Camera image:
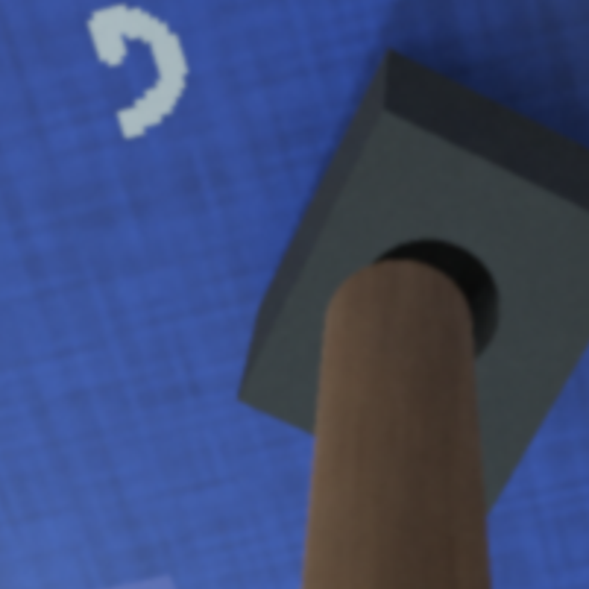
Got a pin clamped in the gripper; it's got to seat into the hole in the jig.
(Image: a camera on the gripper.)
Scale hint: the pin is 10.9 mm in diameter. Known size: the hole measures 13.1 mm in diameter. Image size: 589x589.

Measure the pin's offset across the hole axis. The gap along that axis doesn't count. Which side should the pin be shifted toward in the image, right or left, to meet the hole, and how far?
Right, 2.4 mm

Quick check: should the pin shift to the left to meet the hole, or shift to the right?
It should shift to the right.

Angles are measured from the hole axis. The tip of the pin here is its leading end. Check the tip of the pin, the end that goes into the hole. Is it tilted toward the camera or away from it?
Toward the camera

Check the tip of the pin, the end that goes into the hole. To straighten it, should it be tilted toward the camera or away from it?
Away from it

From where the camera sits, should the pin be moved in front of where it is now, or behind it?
behind
